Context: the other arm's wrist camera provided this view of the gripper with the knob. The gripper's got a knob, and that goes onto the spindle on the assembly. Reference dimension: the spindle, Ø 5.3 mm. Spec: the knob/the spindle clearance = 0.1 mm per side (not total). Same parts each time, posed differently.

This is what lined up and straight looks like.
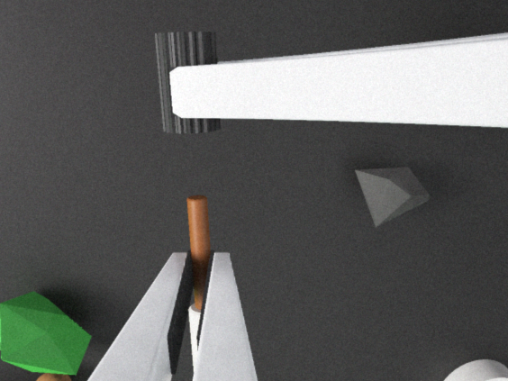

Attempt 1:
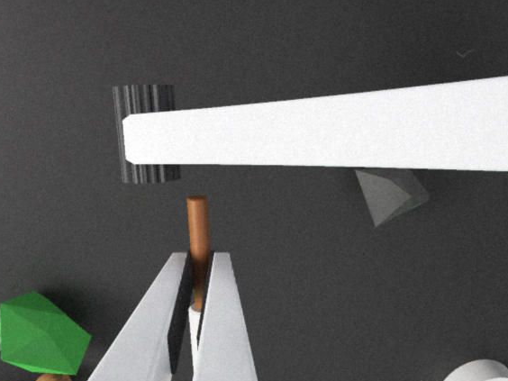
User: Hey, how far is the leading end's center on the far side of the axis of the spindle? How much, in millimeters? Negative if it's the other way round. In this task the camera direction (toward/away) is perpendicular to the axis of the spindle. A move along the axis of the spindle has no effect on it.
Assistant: -2.8
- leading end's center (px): [152, 179]
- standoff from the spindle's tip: 6.0 mm

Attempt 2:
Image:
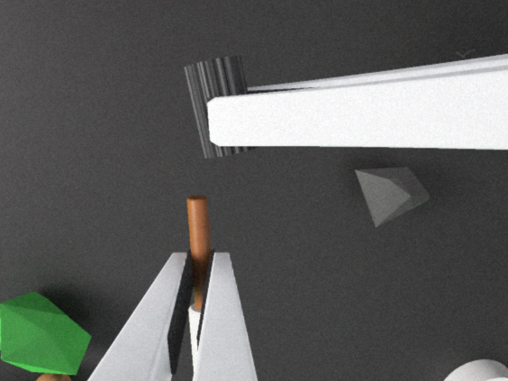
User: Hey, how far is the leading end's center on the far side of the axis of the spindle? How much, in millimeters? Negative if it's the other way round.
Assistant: 0.9
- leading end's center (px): [231, 152]
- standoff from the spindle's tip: 11.3 mm

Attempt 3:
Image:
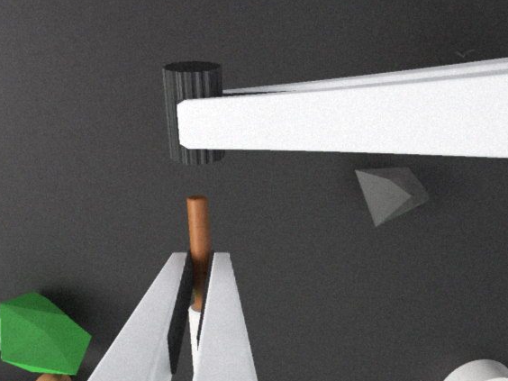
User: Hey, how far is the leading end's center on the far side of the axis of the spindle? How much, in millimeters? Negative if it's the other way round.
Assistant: 3.9
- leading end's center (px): [197, 155]
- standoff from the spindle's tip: 10.3 mm

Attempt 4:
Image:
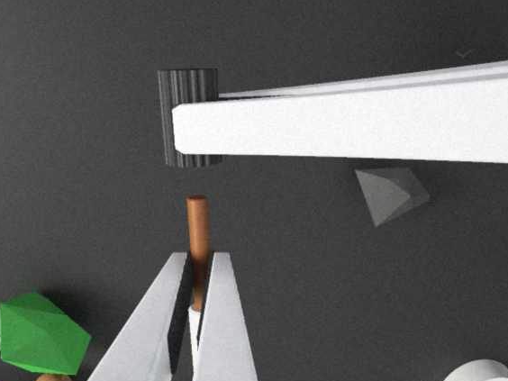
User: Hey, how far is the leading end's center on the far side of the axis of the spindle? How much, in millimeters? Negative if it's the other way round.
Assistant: 0.0
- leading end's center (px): [194, 161]
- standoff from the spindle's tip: 9.4 mm

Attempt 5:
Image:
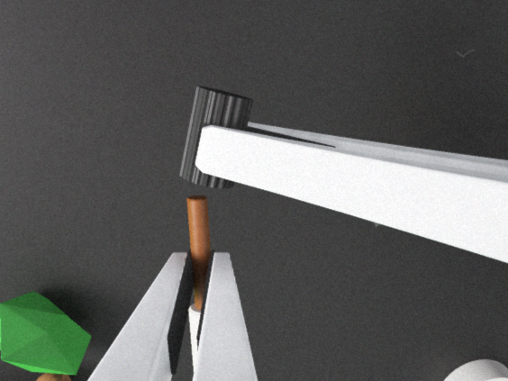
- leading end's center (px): [206, 180]
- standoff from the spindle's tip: 4.4 mm
